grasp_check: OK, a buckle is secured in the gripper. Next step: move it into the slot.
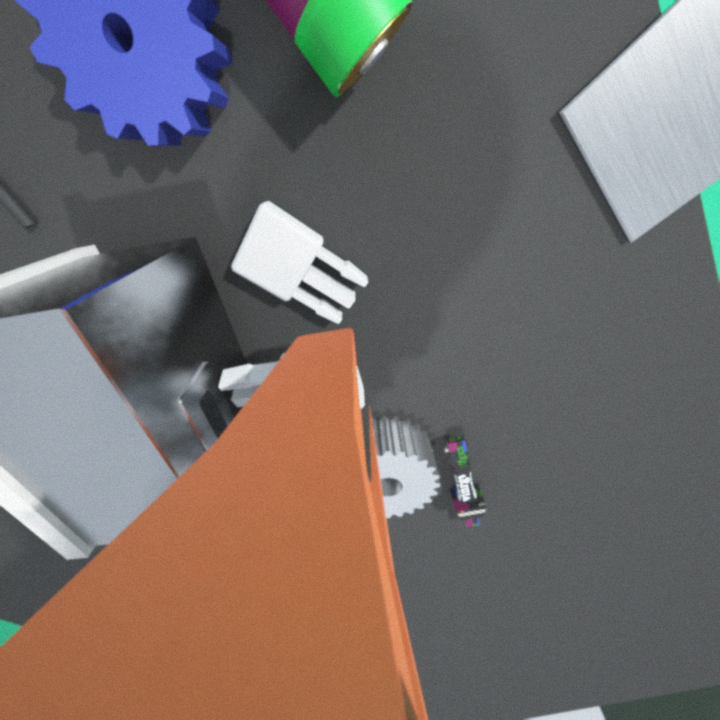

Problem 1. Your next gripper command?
Swing the buckle's tail end 2° away from the camera, pivoting on its tip. Roll it 17° clockwise, as seen from its tail end. Move the buckle 8.6 mm down in the image and 8.1 mm toward the camera. Then guide it straight in.

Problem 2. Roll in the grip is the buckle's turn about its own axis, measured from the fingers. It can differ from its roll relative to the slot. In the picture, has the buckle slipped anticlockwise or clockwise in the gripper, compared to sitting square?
anticlockwise

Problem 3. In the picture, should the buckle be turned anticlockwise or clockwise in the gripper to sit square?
clockwise

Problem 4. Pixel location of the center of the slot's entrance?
(217, 422)

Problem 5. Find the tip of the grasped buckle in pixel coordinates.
(235, 394)

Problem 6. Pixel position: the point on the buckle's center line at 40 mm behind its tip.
(346, 379)

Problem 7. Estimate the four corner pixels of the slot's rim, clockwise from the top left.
(208, 387), (234, 439), (226, 456), (198, 403)

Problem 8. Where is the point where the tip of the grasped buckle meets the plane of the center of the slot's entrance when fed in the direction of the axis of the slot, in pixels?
(227, 396)

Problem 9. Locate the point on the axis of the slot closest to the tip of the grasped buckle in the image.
(226, 421)
